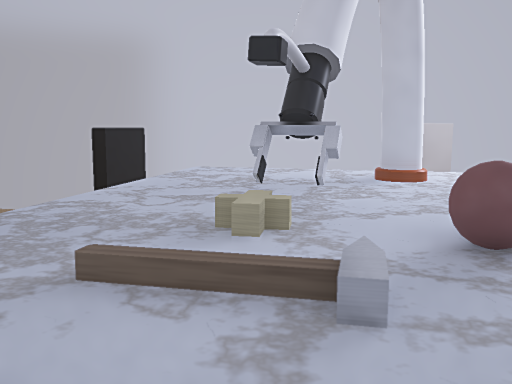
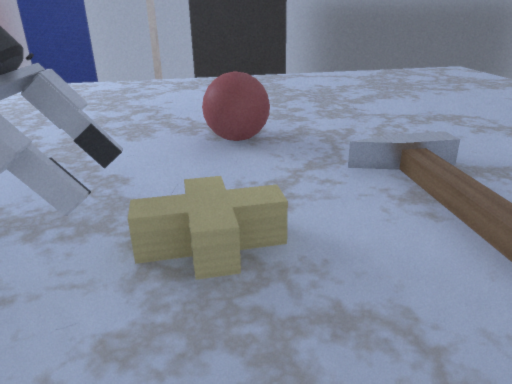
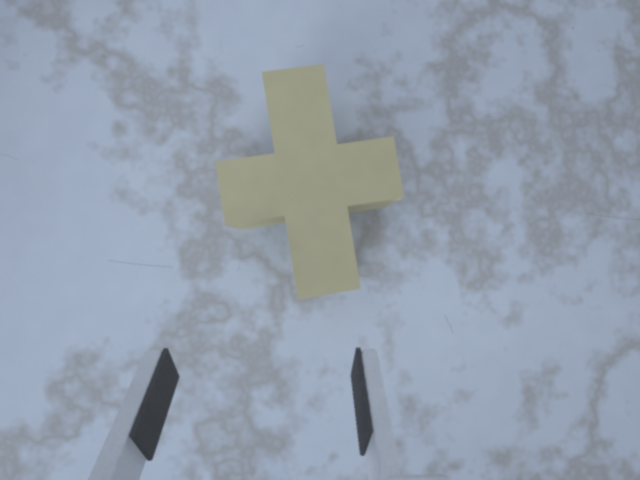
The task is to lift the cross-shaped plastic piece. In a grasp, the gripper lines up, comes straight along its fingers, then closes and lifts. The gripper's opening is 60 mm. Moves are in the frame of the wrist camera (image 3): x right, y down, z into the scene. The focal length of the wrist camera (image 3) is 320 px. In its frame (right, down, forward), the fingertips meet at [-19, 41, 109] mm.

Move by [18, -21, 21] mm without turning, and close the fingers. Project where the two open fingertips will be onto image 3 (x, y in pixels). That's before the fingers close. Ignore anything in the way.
[244, 291] and [392, 292]

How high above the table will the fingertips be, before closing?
19 mm

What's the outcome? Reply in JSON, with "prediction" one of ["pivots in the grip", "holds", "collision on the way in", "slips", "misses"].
{"prediction": "holds"}
